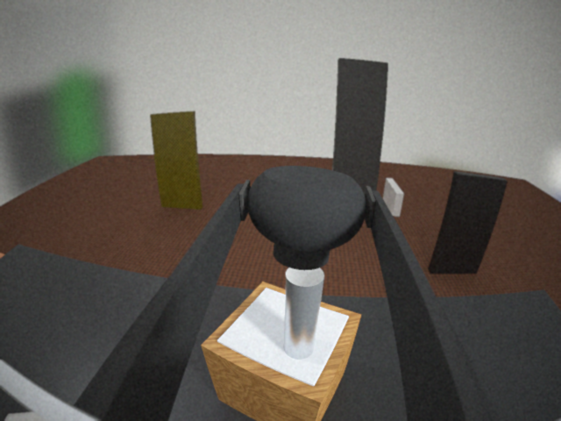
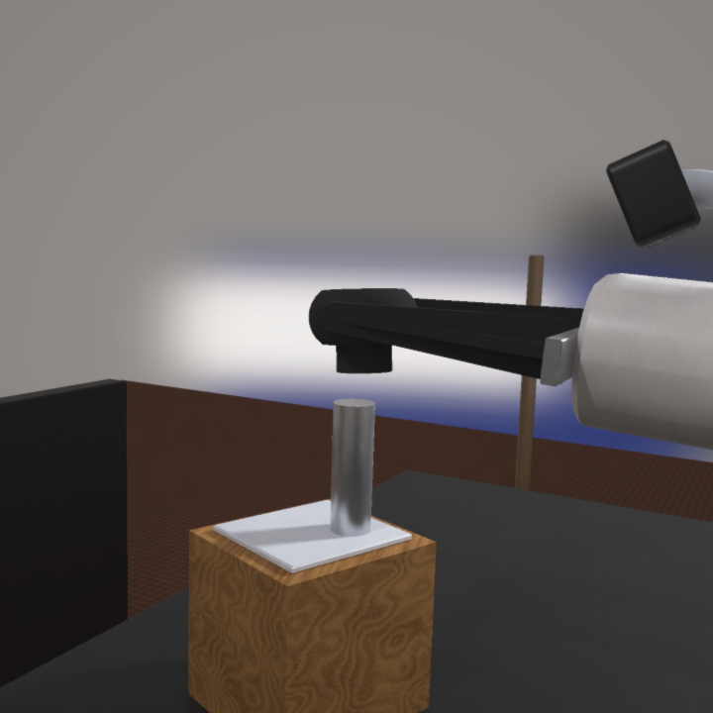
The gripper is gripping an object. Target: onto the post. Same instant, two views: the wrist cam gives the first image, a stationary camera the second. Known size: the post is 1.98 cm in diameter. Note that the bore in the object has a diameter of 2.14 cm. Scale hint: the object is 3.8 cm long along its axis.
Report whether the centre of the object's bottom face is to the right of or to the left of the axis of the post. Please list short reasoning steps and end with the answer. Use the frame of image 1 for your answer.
Bottom at x=301, y=255, post at x=305, y=274
Gap along the axis ≈ 15.7 mm
Pushed straight on, it lands at x=299, y=281
Its miss has a component of 5.1 px left
Scale that way ≈ 1.98 px/mm
Offset = 5.1 / 1.98 = 2.6 mm
Final answer: Left
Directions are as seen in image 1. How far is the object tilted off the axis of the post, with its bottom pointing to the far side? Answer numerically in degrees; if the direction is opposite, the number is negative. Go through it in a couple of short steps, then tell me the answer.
If it were straight, the object would be seen about 56° from end-on
It's seen about 61° from end-on
Its top leans 61 - 56 = 5° to the far side, so its bottom points to the near side
Final answer: -5
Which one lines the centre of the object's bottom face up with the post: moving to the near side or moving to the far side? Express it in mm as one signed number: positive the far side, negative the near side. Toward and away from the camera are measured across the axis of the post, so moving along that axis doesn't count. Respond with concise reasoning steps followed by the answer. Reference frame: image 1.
Image 1: bottom at x=301, y=255, post at x=305, y=274
Image 2: bottom at x=364, y=371, post at x=354, y=402
Let g be the gap along the axis, d the offset away from image 1's camera, and s the offset to the right in image 1
s ≈ -2.6 mm
In image 1 it looks 8.6 mm out along the axis: 0.79 g + 0.61 d + 0.01 s = 8.6
In image 2 it looks 4.2 mm across the axis (right is positive): -0.89 d + 0.46 s = 4.2
Solving: g = 15.6 mm, d = -6.1 mm
Final answer: 6.1
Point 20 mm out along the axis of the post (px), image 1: x=307, y=241
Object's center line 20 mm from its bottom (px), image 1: x=305, y=215
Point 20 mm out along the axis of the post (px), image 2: x=355, y=360
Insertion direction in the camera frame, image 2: [-0.03, 0.99, 0.13]
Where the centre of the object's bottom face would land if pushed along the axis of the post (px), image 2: x=363, y=405
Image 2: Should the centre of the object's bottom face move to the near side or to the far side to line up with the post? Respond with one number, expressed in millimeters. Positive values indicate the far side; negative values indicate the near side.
5.0
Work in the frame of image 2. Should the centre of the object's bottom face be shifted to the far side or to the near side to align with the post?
Far side
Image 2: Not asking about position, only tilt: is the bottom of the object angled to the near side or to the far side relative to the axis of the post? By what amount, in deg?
5° to the near side
